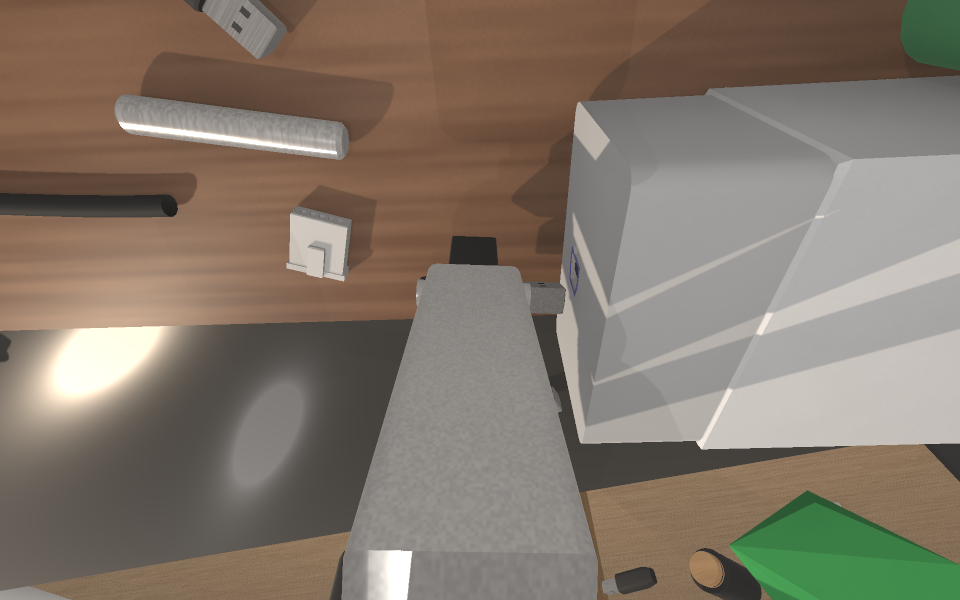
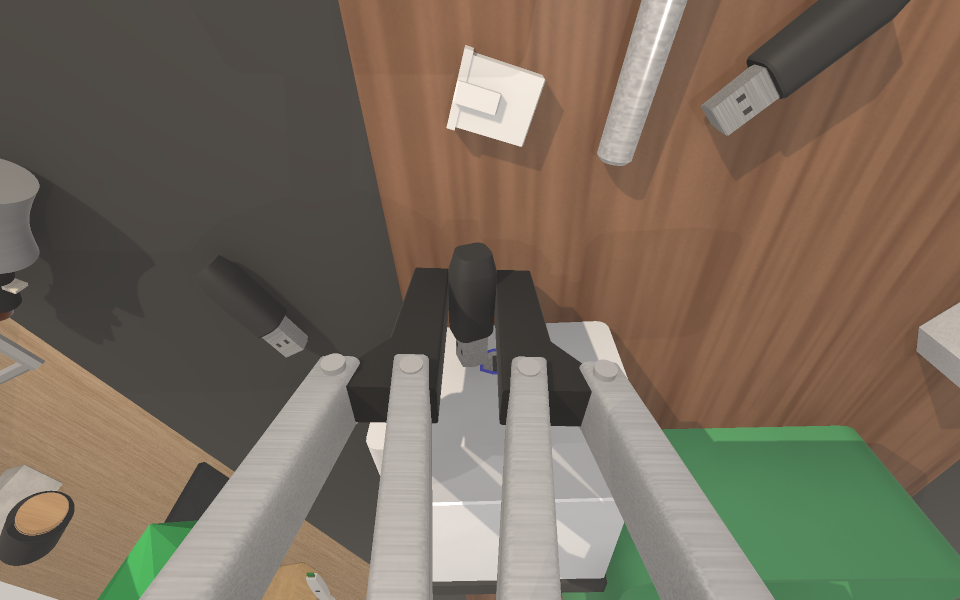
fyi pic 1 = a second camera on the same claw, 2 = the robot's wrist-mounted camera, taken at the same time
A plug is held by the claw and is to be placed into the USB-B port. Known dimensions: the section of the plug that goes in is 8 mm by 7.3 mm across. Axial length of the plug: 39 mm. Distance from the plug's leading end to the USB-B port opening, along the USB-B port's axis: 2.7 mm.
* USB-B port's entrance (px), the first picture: (573, 272)
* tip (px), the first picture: (561, 298)
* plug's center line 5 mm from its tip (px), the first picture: (543, 297)
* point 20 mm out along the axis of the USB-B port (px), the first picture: (498, 275)
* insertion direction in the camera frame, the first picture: [1.00, -0.04, -0.03]
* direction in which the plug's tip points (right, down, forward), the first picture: [1.00, 0.03, 0.03]
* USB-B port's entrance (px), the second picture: (496, 361)
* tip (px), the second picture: (470, 358)
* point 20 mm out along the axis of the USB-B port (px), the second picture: (493, 312)
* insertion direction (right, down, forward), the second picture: [0.06, 0.78, 0.62]
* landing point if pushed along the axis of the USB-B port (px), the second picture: (471, 364)
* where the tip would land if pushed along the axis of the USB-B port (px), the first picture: (571, 298)

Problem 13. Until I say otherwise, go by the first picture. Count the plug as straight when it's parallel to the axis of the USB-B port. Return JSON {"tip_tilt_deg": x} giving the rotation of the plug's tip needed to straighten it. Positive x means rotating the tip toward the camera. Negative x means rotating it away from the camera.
{"tip_tilt_deg": 3}

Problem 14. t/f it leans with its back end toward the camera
true

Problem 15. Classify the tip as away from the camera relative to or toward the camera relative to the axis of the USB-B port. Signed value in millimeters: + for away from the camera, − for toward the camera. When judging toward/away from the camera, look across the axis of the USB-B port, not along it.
+4.0

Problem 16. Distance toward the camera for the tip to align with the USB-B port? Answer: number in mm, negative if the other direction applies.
+4.0

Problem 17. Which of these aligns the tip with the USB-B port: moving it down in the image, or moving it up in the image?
up

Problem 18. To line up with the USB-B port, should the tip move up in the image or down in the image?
up

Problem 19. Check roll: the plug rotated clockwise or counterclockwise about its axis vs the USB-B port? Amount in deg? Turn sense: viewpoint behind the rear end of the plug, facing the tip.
counterclockwise, 24°

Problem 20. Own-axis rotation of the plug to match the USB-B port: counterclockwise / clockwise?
clockwise

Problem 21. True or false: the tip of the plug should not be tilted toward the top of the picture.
False

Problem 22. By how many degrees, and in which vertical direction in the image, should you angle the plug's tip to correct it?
4° up
